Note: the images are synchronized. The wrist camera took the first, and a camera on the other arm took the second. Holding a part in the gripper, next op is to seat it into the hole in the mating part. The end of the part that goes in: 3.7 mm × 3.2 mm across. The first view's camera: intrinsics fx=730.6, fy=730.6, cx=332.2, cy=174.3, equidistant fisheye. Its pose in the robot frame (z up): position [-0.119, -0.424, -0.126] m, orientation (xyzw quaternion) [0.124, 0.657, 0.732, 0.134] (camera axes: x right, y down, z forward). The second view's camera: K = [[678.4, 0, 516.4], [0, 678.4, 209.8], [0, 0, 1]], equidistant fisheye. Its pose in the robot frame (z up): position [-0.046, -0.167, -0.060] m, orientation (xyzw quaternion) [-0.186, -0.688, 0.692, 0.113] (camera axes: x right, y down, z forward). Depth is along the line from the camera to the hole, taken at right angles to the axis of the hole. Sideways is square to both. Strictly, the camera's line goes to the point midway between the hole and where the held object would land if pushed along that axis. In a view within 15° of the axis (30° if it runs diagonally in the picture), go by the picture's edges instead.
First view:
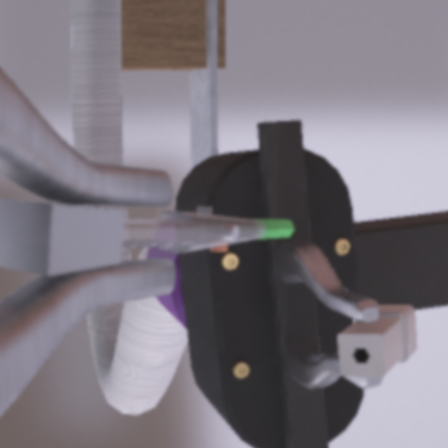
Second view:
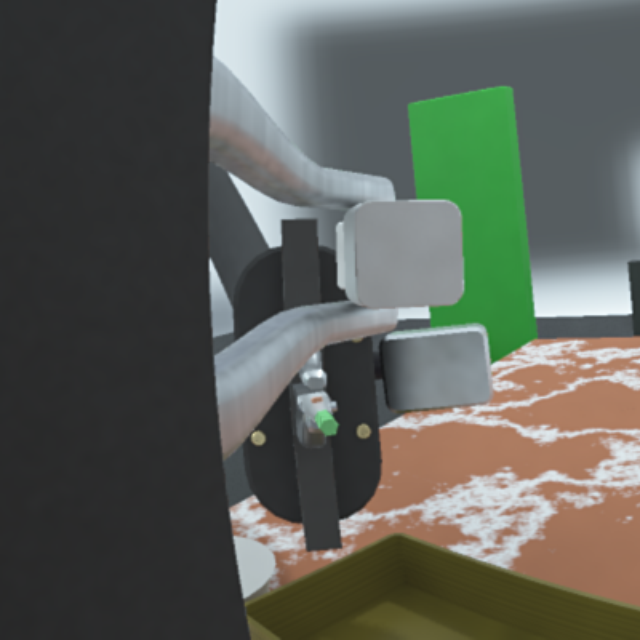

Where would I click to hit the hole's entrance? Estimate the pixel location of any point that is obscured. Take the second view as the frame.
x=371, y=255

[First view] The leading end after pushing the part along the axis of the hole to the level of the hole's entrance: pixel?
x=329, y=214

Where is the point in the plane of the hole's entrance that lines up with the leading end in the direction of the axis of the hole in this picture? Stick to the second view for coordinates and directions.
x=350, y=461

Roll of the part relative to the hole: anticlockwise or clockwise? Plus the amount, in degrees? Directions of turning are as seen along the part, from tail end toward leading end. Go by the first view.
7 deg clockwise

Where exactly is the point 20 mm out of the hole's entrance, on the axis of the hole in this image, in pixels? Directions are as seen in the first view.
x=329, y=383

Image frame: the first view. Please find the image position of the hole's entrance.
x=361, y=355

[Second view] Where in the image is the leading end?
x=329, y=427

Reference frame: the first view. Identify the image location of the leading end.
x=286, y=228

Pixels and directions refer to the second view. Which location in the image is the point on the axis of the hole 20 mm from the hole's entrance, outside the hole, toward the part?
x=349, y=255

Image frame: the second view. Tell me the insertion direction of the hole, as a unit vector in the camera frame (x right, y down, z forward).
[0.41, -0.07, -0.91]

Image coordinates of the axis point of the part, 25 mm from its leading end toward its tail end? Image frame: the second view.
x=320, y=412

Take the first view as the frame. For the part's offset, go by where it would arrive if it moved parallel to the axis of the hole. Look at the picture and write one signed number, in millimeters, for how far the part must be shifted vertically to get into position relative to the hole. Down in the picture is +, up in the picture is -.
+31.6 mm

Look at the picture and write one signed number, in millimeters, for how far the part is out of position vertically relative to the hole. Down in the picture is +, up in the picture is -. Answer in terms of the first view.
-31.6 mm

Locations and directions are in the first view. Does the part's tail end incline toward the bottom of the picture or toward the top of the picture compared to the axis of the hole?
up

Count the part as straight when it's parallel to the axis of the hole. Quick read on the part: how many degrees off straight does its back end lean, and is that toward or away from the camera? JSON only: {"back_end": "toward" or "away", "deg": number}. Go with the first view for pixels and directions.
{"back_end": "toward", "deg": 6}

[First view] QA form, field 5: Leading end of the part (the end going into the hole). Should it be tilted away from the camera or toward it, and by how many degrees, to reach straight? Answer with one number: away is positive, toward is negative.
-6°

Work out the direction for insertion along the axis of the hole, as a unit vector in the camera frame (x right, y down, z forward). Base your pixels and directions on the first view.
[0.36, -0.06, 0.93]

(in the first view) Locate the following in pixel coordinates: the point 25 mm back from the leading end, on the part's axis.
x=230, y=229

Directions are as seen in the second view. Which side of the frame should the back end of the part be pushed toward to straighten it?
Left
